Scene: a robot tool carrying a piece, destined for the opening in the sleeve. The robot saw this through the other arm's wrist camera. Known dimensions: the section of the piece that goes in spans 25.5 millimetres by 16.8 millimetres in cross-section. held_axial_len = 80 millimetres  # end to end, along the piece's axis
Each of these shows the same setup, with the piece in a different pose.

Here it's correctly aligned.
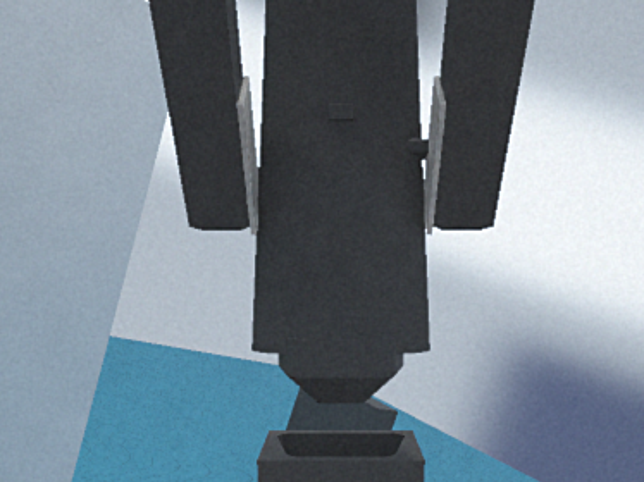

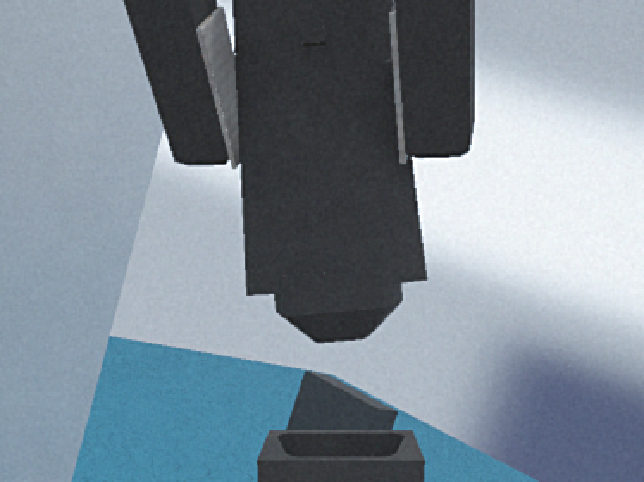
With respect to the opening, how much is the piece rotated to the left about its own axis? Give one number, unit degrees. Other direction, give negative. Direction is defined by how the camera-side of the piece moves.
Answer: 1
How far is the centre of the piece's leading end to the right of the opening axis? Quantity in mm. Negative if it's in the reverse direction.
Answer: 0
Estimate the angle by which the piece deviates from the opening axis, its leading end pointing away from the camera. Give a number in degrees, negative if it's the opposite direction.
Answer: 0
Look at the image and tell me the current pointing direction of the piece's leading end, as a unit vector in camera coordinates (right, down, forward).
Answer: [0.09, 0.97, 0.22]
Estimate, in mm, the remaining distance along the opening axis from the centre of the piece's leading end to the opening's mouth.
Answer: 21 mm

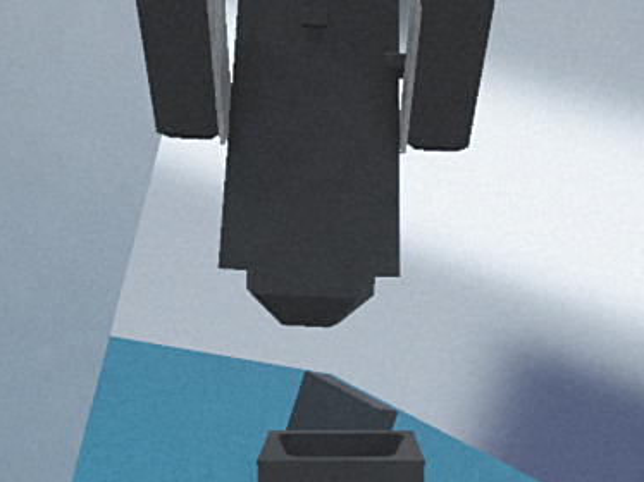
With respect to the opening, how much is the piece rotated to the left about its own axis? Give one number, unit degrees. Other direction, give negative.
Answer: 1
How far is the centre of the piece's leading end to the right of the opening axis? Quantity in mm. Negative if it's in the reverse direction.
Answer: -6
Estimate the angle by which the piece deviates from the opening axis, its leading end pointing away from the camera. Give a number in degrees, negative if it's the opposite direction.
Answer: 0
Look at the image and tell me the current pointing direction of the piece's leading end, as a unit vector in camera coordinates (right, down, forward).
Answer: [-0.05, 0.97, 0.22]
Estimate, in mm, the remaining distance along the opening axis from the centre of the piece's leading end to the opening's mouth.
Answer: 24 mm

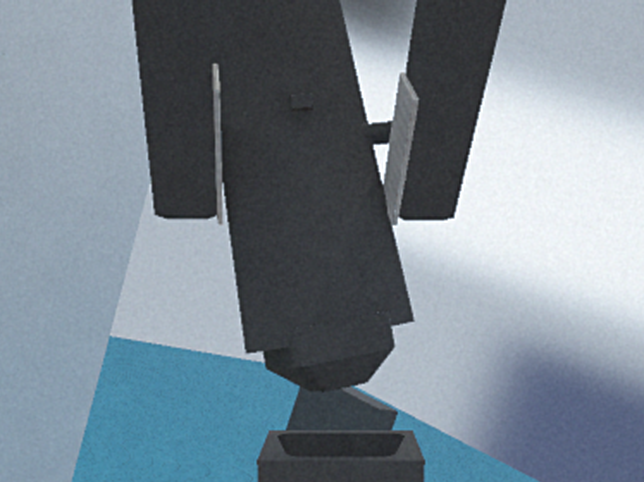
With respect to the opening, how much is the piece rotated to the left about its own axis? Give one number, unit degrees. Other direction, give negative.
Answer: -18
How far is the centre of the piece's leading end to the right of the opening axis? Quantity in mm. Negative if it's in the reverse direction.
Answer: 0
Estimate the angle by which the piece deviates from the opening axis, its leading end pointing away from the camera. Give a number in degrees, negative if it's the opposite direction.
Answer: -4
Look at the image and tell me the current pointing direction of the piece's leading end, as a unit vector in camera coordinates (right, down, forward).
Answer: [0.18, 0.97, 0.14]
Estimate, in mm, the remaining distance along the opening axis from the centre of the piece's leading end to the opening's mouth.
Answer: 12 mm

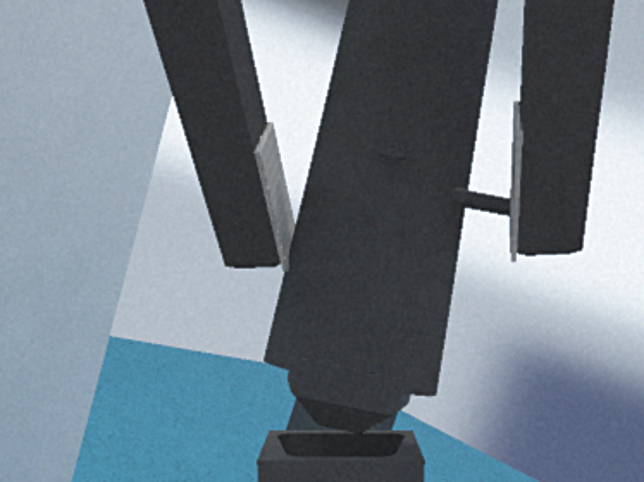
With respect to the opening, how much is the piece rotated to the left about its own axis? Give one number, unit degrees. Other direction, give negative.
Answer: 4
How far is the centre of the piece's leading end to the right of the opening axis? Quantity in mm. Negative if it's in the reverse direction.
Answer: 0
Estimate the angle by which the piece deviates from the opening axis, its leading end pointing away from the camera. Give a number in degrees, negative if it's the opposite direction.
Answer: 1
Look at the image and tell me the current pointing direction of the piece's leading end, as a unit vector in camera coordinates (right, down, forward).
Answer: [-0.19, 0.96, 0.23]
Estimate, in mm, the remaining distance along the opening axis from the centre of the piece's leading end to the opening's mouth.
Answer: 4 mm

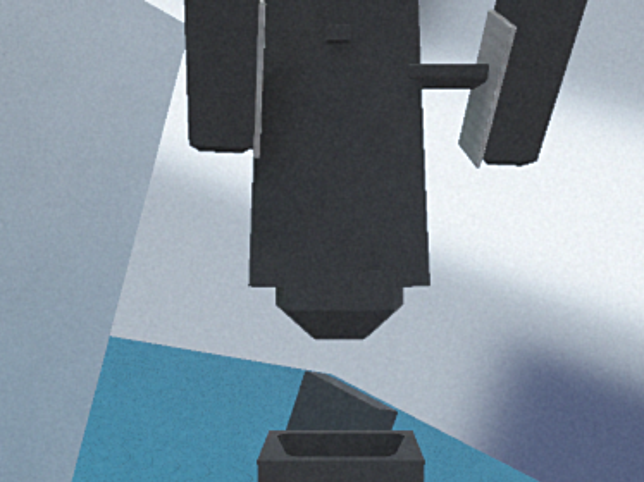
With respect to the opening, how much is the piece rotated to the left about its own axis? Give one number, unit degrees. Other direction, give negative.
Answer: 0
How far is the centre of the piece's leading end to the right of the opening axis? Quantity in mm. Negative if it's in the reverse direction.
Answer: 0
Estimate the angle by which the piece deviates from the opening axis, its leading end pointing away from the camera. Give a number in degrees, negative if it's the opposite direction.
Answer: 0
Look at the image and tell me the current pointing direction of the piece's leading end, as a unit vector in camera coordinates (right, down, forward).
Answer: [0.00, 0.97, 0.22]
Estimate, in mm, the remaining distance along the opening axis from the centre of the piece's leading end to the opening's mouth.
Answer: 21 mm

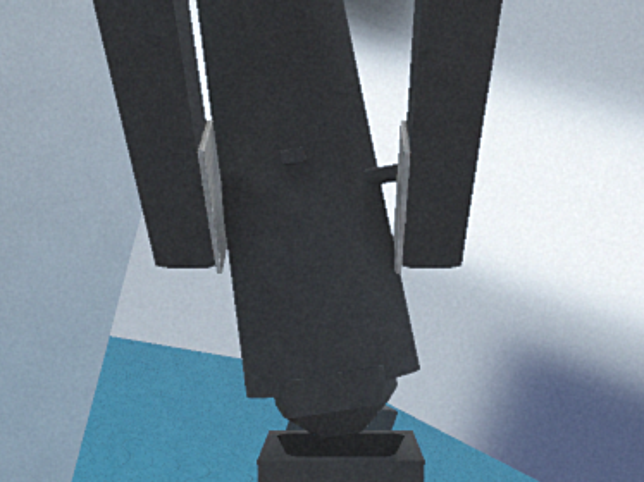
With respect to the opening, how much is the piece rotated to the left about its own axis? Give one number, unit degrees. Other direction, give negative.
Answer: 0
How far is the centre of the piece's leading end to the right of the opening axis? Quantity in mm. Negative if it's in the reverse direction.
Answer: 0
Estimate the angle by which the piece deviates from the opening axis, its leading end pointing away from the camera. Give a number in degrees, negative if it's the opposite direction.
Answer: 0
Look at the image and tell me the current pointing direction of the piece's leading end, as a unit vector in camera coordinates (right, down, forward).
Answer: [0.16, 0.96, 0.23]
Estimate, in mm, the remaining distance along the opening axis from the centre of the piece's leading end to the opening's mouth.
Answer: 3 mm

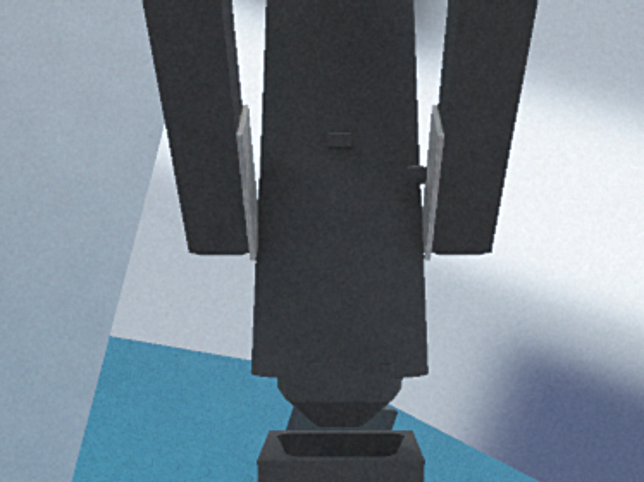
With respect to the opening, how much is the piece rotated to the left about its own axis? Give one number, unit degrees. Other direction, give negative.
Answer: 0
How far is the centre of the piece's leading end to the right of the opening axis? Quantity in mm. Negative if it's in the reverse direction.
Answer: 0
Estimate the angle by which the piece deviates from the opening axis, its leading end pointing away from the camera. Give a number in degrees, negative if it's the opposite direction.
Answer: 0
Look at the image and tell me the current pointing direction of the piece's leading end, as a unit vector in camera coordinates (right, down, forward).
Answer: [0.00, 0.97, 0.22]
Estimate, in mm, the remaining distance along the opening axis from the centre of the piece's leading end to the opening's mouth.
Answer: 5 mm
